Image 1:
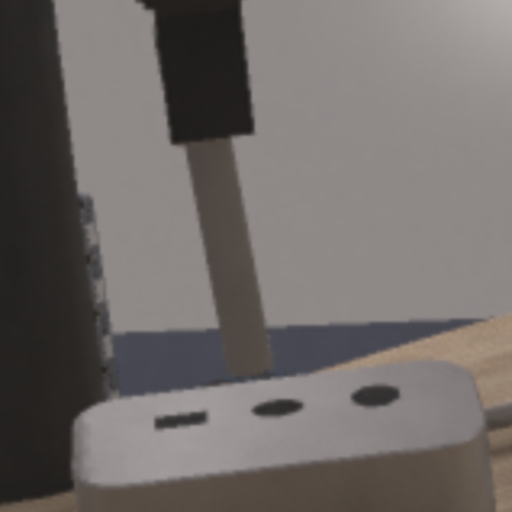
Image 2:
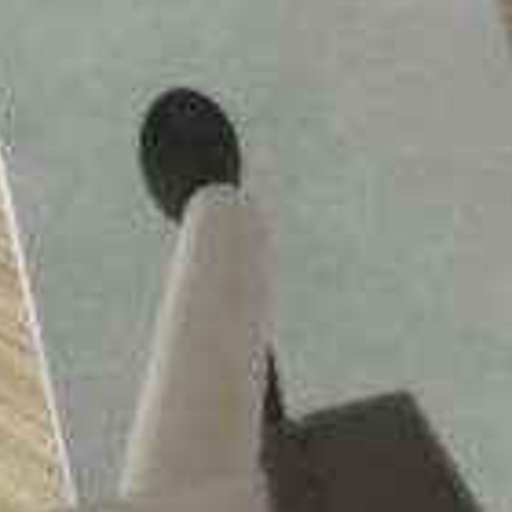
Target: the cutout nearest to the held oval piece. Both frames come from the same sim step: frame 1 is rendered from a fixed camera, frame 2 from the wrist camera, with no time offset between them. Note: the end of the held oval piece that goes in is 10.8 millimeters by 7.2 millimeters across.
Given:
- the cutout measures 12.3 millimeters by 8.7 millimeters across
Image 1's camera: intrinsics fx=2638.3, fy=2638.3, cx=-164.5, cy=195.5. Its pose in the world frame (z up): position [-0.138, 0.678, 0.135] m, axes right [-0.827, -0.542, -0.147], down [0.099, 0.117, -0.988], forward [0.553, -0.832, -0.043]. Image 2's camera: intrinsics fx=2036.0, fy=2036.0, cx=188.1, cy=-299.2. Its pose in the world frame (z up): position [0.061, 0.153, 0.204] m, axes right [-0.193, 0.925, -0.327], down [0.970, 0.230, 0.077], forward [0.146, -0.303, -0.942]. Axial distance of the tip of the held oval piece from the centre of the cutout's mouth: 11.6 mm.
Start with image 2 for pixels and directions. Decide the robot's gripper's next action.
Tilt the held oval piece's rear end 3 degrees right and 3 degrees up in the image, pivoting on its tip. Move the held oval piece 3.3 mm left and 4.3 mm up in the image. Then slide it straight in.
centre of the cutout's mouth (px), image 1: [277, 408]
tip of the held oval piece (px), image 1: [250, 371]
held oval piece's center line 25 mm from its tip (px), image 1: [232, 272]
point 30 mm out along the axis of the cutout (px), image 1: [261, 293]
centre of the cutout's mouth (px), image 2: [190, 158]
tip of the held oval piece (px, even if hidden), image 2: [229, 247]
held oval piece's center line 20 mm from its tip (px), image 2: [213, 340]
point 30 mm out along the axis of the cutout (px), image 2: [182, 258]
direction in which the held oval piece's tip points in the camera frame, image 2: [0.07, -0.06, 1.00]
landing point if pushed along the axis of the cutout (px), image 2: [229, 209]
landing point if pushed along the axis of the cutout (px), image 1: [257, 415]

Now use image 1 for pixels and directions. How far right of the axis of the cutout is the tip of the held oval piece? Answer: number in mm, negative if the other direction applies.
-4.9

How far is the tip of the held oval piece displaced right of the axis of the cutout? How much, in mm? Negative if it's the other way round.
-4.9

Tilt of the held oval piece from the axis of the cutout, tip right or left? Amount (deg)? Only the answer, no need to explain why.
2 degrees right

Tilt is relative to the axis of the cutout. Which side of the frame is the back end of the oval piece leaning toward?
Left
